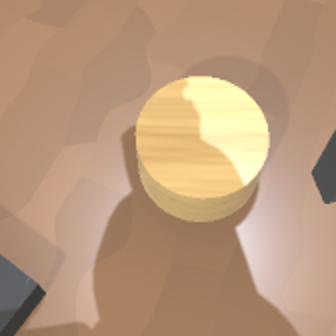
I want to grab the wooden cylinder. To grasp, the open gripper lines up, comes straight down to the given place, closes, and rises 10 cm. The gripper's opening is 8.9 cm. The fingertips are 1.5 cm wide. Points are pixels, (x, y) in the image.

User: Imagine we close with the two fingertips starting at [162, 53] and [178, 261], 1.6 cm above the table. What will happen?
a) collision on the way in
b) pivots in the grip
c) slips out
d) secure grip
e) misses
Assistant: d
